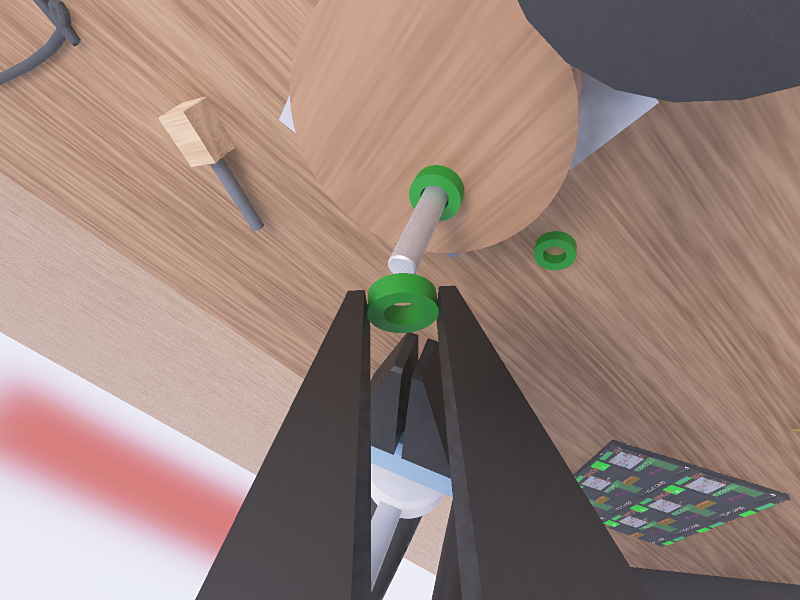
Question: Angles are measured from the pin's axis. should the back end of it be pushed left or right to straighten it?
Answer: left
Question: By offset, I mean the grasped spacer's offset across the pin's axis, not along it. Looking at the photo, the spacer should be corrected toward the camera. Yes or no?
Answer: No
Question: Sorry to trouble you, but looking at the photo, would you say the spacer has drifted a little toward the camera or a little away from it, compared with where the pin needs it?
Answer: toward
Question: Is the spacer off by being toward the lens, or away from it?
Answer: Toward the lens, 2 mm.
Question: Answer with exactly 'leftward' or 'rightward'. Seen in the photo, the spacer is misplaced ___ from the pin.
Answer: rightward
